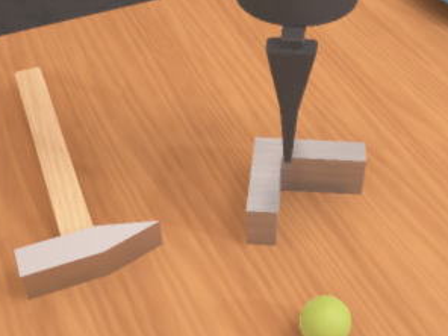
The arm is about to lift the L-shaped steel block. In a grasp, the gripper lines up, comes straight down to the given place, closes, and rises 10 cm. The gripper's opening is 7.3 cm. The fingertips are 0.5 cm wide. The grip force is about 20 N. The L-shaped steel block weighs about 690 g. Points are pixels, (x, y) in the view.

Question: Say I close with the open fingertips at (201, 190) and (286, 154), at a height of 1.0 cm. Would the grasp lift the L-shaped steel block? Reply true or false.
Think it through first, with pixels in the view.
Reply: Way in: clear.
The fingers overlap it by 2.3 cm from their tips.
They only catch its edge, so the first finger pushes it aside.
Answer: false
